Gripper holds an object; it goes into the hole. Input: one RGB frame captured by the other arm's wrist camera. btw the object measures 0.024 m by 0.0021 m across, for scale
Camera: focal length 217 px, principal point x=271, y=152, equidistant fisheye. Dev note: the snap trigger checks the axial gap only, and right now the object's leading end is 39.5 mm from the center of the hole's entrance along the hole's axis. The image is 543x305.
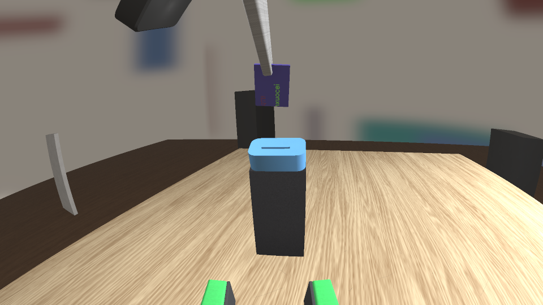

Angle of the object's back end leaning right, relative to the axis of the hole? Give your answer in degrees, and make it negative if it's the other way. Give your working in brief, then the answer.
Leading end at x=271, y=105
30 mm back along its center line: x=271, y=67
If it were straight, that would be at x=268, y=65
The difference has a component of 3.8 px right
At about 1.48 px/mm, that's 3.8 / 1.48 = 2.6 mm
Its back end leans asin(2.6 / 30) = 5° that way, so its leading end points left
Answer: 5
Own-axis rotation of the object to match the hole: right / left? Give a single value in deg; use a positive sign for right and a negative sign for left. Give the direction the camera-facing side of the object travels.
-1
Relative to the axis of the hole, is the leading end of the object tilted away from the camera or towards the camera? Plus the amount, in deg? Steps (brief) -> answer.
If it were straight, the object would be seen about 68° from end-on
It's seen about 62° from end-on
Its back end leans 68 - 62 = 6° towards the camera, so its leading end points away from the camera
Answer: 6° away
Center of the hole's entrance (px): x=275, y=147
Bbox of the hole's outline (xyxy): [260, 146, 290, 148]
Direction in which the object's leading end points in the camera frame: [0.00, 0.76, 0.65]
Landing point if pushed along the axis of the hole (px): x=276, y=150
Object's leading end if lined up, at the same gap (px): x=271, y=103
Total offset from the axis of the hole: 4.0 mm
